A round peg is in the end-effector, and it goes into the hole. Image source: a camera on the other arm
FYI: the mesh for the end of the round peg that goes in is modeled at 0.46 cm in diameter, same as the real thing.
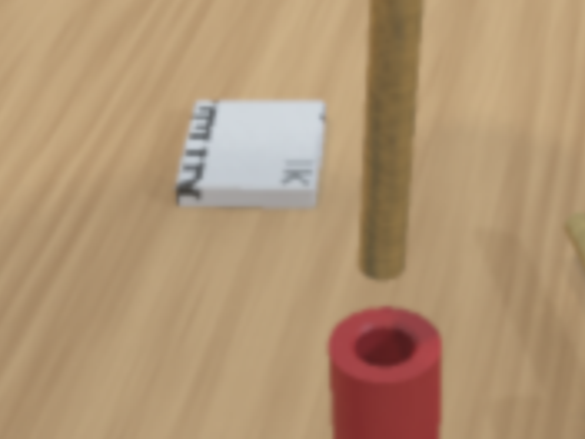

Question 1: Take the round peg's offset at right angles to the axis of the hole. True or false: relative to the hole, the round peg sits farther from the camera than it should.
False
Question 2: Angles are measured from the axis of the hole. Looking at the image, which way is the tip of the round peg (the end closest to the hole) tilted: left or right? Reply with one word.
left
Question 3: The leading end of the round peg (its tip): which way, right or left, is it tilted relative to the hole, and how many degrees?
Left, 3°
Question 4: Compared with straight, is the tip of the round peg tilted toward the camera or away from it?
The tip is tilted 2° away from the camera.
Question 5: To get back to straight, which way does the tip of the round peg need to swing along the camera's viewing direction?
Toward the camera
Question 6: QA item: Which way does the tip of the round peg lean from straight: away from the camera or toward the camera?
The tip leans 2° away from the camera.
